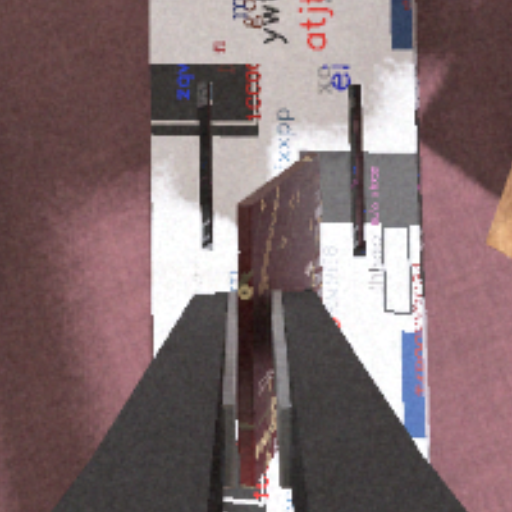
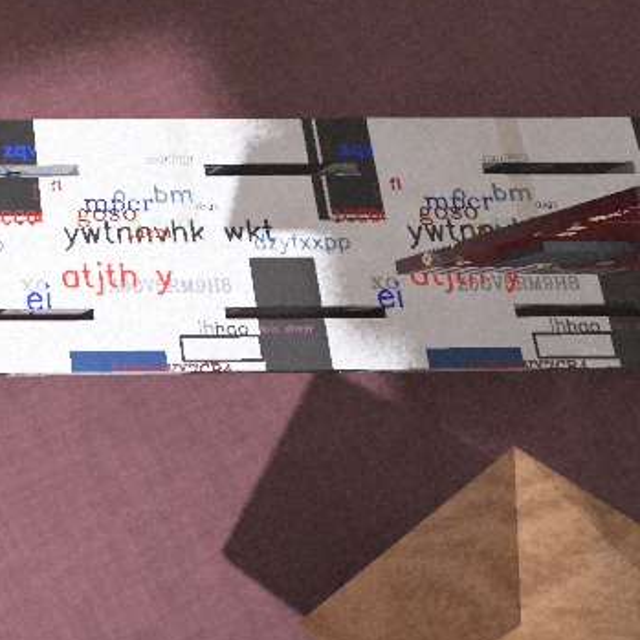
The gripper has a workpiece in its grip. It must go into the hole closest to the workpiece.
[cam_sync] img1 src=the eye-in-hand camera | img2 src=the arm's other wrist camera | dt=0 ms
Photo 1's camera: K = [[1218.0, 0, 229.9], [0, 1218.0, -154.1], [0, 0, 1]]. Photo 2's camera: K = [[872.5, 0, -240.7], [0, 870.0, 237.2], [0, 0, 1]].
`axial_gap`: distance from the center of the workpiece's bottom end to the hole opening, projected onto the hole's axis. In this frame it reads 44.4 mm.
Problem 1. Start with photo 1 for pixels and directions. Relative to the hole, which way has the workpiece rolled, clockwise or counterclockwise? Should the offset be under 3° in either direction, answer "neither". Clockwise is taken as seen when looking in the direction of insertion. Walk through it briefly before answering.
Across its leading end, its midline runs from (309, 261) to (322, 261)
Matched to the hole, that would run from (309, 261) to (322, 261)
So it's rolled about 0°
Answer: neither

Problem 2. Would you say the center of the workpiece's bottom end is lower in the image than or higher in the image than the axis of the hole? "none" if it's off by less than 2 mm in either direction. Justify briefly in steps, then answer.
Leading end at (315, 261), hole at (356, 170)
Gap along the axis ≈ 44.4 mm
Pushed straight in, it lands at (370, 197)
Its miss has a component of 26.3 px toward the bottom of the picture
Scale that way ≈ 6.33 px/mm
Offset = 26.3 / 6.33 = 4.2 mm
Answer: lower
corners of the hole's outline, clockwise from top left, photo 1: (348, 84), (360, 84), (365, 257), (352, 256)
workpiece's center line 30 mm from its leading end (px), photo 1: (257, 330)
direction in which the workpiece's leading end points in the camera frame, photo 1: [0.27, 0.09, 0.96]
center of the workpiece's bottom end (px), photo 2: (506, 268)
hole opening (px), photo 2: (306, 312)
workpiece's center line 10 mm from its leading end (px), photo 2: (584, 248)
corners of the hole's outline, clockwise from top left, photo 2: (225, 306), (384, 305), (387, 317), (226, 319)
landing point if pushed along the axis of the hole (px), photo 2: (283, 324)
